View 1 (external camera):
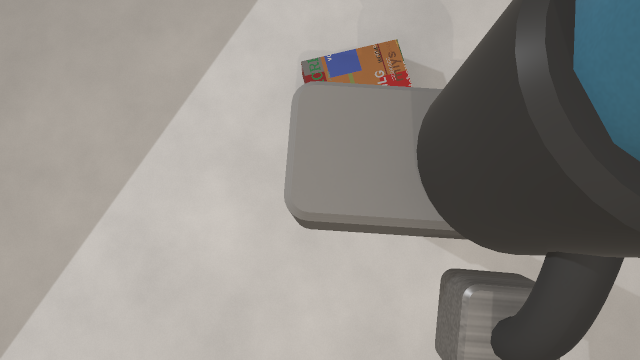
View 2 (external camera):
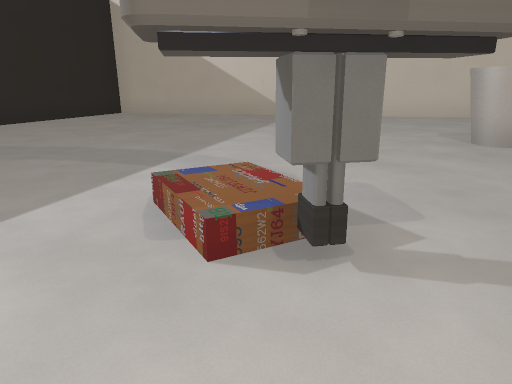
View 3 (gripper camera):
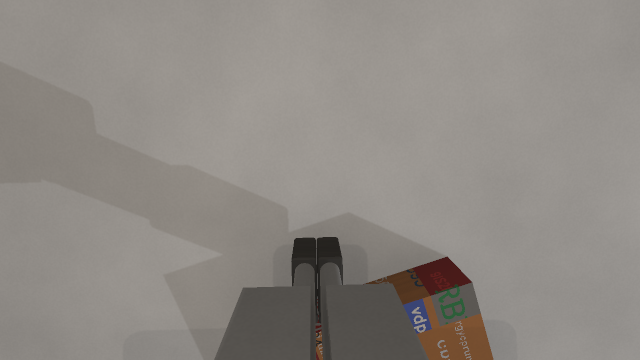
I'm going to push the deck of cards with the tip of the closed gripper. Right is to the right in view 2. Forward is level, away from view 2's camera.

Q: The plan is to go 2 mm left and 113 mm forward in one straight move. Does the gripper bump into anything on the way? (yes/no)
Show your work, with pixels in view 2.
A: Path of the gripper's tip: (320, 235) to (291, 175)
Height above the table: 9 mm to 9 mm
After 6 mm, a finger hits the deck of cards at (297, 201).
Answer: yes
